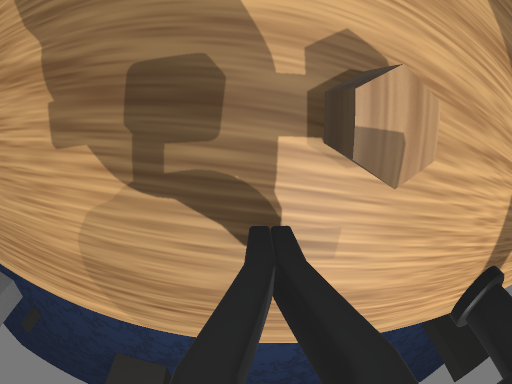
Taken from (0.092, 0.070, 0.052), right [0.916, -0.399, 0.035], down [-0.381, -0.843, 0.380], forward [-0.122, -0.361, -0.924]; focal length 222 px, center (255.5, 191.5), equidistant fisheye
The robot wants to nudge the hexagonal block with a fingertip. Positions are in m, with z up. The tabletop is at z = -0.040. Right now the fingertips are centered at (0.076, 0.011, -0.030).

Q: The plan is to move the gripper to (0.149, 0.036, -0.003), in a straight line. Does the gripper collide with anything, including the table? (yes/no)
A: yes

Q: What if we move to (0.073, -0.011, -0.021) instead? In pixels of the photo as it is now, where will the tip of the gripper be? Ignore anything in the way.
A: (281, 290)

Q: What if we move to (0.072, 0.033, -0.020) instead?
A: (239, 223)
